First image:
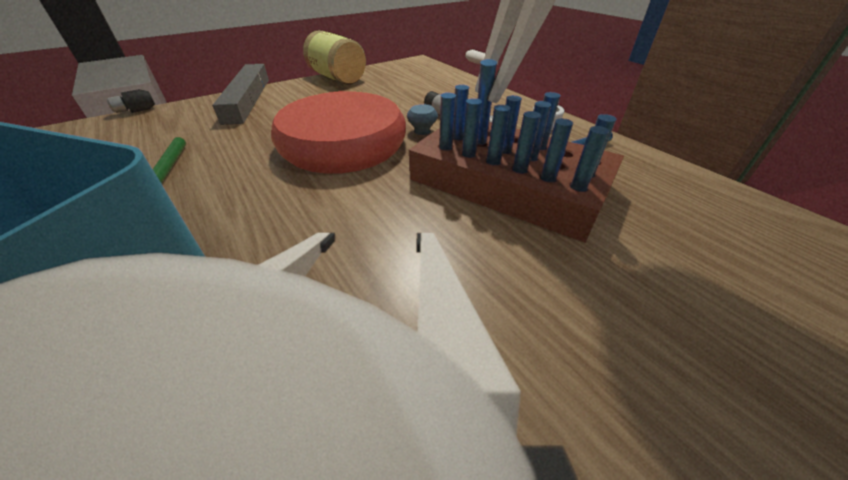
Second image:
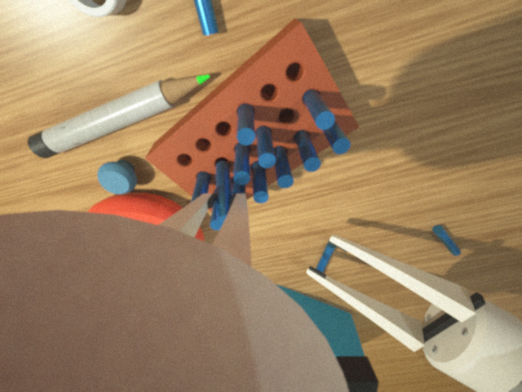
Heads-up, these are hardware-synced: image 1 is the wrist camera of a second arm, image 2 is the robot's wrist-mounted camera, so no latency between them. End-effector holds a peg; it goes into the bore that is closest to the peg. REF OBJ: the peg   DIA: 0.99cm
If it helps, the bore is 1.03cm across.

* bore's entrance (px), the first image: (481, 143)

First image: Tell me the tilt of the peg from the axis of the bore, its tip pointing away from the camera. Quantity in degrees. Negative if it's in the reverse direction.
+6
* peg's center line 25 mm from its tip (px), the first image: (483, 108)
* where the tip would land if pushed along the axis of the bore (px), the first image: (480, 143)
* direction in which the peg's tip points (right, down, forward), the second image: [-0.14, -0.66, 0.74]
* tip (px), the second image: (222, 166)
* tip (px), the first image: (480, 140)
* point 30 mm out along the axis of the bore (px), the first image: (486, 101)
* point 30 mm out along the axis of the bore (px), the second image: (219, 188)

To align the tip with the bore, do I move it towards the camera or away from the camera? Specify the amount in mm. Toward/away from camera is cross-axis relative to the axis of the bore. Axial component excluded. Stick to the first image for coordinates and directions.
0.7 mm away
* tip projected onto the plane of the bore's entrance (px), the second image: (222, 165)
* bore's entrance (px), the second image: (222, 164)
